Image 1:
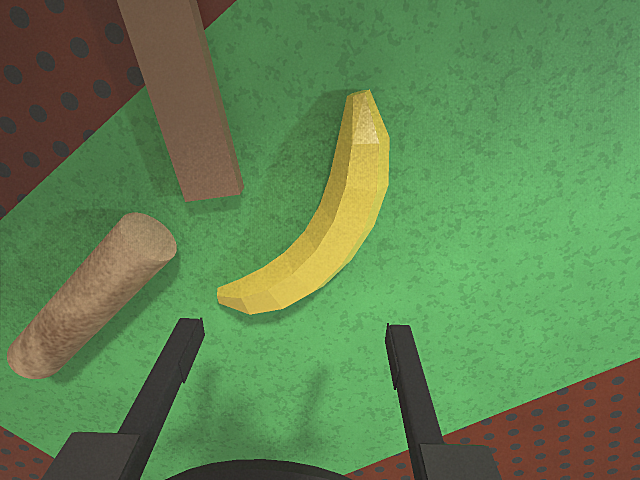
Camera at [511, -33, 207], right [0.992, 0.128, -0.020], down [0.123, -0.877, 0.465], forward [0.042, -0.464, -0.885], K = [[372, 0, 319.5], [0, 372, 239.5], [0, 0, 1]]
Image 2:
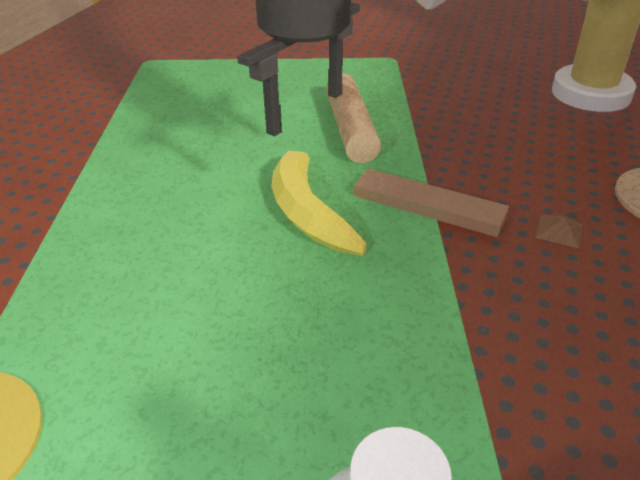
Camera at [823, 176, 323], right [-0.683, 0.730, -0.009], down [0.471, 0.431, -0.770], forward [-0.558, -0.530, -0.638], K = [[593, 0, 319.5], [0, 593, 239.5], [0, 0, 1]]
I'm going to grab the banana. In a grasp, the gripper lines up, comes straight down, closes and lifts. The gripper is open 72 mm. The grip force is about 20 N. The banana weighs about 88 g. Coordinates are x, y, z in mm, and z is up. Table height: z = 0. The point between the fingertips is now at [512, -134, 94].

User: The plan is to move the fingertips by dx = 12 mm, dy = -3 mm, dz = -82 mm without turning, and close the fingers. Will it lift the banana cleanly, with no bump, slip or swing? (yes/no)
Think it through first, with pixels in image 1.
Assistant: Open fingertips: [264, 240] and [385, 244]
Their height above the table: 12 mm
Way in: clear.
The fingers overlap it by 17 mm from their tips.
Width at the pads: 45 mm
Once gripped, the pads press on it head-on.
Weight: about 88 g
Center of mass: [316, 237], 7 mm horizontally from the middle of where it's gripped
The pads can hold that.
Answer: yes

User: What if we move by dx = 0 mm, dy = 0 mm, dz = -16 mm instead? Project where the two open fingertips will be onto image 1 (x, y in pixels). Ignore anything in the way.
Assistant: [214, 301] and [380, 306]

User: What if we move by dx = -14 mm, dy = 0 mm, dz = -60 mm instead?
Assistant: [209, 248] and [344, 252]
